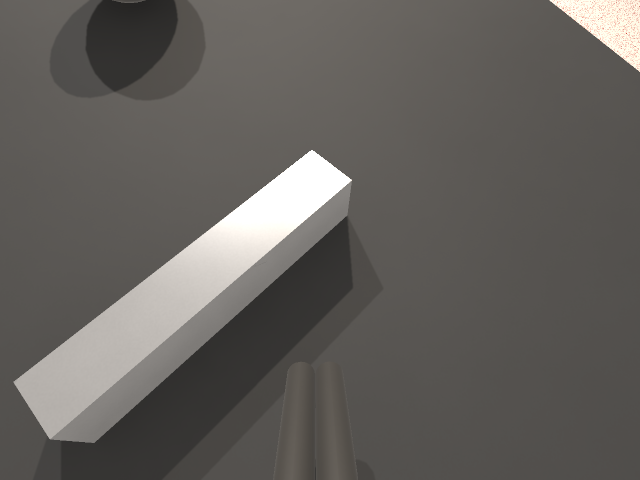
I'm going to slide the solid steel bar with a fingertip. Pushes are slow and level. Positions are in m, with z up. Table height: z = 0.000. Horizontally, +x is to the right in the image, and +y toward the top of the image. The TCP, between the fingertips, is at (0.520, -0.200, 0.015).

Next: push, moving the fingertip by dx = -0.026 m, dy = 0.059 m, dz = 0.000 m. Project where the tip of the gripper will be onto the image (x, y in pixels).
(247, 220)

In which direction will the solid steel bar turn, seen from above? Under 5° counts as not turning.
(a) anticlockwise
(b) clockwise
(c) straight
a

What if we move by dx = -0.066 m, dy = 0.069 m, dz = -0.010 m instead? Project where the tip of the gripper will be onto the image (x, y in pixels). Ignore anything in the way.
(157, 211)
